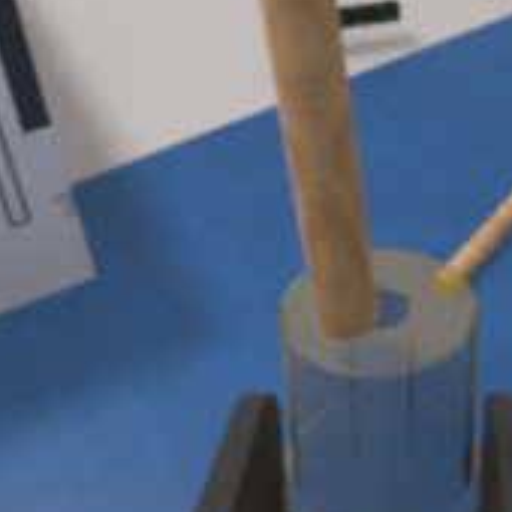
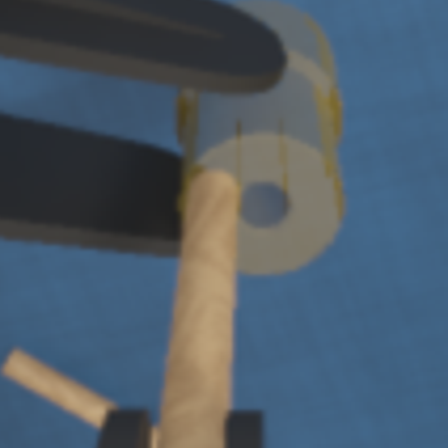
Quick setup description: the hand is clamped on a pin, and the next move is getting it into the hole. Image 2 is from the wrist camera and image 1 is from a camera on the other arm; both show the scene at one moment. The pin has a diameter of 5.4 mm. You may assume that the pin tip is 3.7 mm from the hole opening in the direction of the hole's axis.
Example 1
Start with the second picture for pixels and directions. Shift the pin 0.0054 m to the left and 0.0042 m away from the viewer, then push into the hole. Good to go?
Not yet. That move goes the wrong way. Tilt the pin's rear end 5° away from the viewer, pivoting on its tip. Move the pin 0.0054 m to the right and 0.0042 m away from the viewer. Then guide it straight in.

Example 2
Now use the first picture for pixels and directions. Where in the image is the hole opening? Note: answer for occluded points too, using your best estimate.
(379, 304)

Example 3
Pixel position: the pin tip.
(347, 317)

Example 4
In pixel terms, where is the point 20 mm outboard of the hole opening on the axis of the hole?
(374, 113)

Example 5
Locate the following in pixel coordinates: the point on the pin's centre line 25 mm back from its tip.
(306, 55)

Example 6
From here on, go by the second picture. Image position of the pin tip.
(213, 192)

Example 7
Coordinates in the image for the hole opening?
(262, 208)

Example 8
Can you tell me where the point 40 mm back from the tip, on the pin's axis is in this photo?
(195, 406)

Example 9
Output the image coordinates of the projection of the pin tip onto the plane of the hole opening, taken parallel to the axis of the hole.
(214, 176)

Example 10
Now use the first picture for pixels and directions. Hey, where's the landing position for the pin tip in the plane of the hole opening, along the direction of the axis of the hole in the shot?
(349, 350)

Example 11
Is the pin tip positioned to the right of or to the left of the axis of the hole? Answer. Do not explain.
left

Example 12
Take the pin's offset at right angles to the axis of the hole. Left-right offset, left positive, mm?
2.9 mm
